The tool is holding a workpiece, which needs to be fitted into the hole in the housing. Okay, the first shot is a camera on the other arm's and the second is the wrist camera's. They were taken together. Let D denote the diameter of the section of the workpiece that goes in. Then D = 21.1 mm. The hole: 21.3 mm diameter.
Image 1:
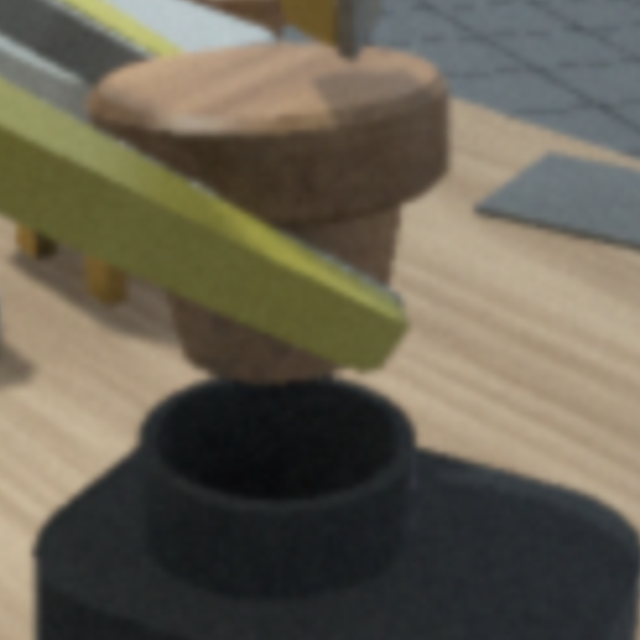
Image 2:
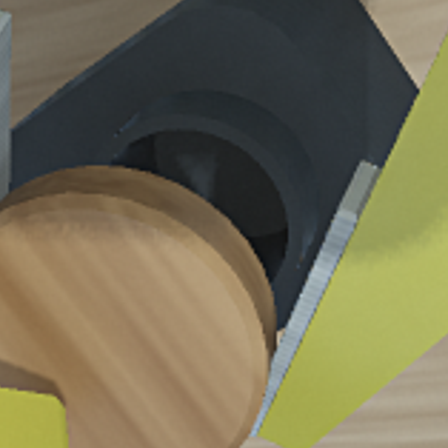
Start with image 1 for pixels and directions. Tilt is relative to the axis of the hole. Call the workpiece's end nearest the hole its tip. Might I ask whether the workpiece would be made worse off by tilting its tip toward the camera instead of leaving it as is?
Yes

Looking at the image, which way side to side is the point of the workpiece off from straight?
Right

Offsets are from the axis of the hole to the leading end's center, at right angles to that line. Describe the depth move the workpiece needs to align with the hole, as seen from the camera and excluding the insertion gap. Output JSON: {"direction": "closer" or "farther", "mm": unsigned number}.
{"direction": "farther", "mm": 1.5}

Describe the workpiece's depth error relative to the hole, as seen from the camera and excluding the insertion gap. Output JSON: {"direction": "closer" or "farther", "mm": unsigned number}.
{"direction": "closer", "mm": 1.5}
